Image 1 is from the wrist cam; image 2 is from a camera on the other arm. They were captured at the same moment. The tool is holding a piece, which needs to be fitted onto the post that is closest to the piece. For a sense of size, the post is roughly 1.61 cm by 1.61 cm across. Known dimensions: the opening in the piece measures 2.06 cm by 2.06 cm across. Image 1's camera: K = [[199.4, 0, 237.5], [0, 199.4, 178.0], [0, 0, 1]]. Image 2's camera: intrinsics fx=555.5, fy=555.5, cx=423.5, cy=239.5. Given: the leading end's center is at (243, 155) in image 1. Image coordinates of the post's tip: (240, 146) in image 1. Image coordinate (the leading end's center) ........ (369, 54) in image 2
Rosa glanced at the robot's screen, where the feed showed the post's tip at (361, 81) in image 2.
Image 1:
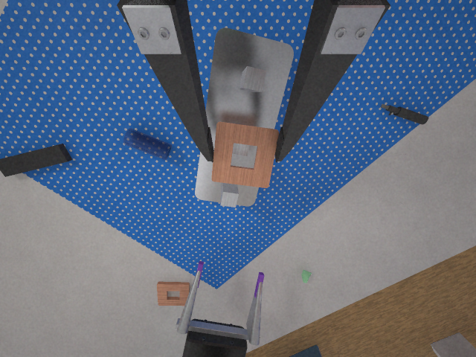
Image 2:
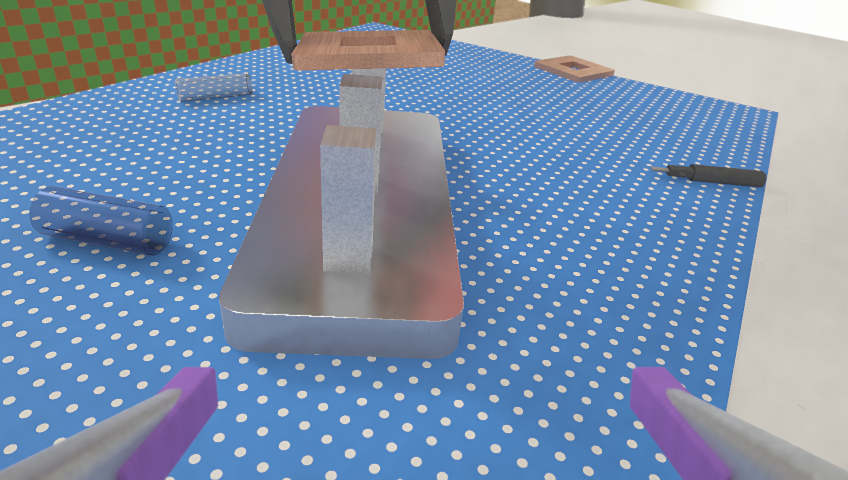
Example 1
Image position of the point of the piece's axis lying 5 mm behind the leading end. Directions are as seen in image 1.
(244, 156)
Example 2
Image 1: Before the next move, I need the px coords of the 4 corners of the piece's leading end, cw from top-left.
(217, 121), (278, 129), (267, 186), (211, 179)
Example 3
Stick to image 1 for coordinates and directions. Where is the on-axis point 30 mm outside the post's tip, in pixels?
(243, 155)
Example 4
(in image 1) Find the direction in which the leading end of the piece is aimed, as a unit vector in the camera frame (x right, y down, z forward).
[0.00, -0.31, 0.95]
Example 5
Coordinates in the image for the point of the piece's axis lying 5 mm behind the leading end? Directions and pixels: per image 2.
(368, 40)
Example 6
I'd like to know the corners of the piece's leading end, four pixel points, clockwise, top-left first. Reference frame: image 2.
(306, 44), (430, 42), (445, 67), (292, 70)
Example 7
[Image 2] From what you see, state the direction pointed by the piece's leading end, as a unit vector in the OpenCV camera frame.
[0.01, 0.88, 0.48]
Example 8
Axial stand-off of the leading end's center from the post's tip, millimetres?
11.6 mm
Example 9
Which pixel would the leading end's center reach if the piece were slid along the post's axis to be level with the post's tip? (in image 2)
(368, 85)
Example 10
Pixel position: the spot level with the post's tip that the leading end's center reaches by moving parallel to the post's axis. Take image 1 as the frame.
(242, 151)
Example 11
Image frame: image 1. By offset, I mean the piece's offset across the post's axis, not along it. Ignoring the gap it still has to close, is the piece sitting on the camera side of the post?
No
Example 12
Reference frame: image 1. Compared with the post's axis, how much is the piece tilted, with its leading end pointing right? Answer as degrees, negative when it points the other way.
2
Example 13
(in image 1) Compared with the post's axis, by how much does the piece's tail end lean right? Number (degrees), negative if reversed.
-2
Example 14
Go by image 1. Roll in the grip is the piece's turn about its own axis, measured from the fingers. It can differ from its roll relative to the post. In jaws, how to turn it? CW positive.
-8°
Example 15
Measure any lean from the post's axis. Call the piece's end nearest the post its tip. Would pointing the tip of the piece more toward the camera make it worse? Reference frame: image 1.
No
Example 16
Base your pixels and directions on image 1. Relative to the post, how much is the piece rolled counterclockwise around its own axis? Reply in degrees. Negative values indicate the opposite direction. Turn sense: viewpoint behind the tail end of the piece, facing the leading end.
4
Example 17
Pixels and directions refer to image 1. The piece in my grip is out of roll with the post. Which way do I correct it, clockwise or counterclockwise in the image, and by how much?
Clockwise, by 4°.
